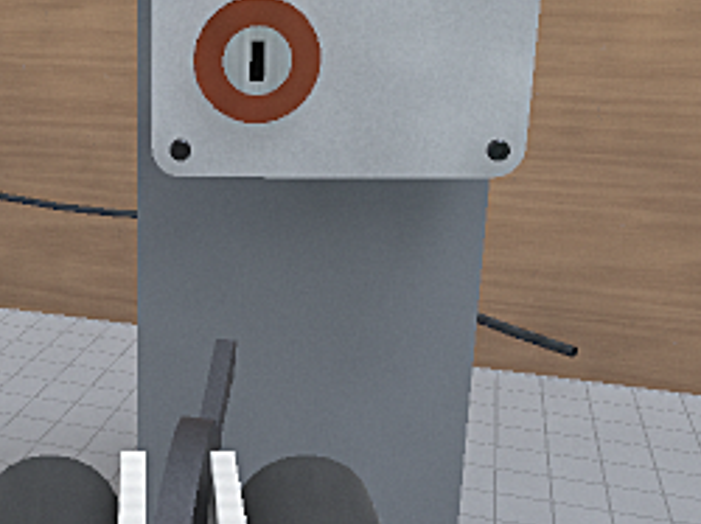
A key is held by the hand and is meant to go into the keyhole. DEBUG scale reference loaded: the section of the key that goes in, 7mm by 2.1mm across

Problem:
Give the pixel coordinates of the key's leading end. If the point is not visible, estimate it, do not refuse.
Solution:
(227, 346)
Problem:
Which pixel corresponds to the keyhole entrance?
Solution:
(257, 60)
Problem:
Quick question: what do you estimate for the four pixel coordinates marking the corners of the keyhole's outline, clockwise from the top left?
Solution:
(250, 40), (265, 40), (264, 80), (249, 80)
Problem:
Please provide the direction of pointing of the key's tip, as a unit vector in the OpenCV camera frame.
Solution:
[0.19, -0.52, 0.83]
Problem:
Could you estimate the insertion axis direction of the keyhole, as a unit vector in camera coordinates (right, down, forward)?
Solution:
[0.00, -0.25, 0.97]
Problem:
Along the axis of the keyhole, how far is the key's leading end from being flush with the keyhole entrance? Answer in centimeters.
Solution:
Hard to tell when looking along the axis: roughly 6.30 to 8.30 cm. A side view would settle it.
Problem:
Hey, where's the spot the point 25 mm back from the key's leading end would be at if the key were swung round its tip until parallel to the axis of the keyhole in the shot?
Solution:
(248, 442)
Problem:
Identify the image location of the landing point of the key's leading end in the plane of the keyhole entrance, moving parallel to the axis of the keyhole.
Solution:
(195, 199)
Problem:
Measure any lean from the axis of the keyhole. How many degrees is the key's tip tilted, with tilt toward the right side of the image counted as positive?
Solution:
11.1°
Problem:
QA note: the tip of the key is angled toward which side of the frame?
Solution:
Right
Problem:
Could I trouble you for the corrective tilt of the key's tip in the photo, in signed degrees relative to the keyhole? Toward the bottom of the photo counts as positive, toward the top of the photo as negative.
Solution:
+17.0°
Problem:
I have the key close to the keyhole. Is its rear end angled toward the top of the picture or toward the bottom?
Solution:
Bottom
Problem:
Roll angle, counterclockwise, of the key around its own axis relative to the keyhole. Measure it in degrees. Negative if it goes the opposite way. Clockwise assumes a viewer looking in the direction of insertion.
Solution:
0.1
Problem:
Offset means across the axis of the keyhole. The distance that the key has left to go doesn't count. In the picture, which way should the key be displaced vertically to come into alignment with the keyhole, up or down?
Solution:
Up
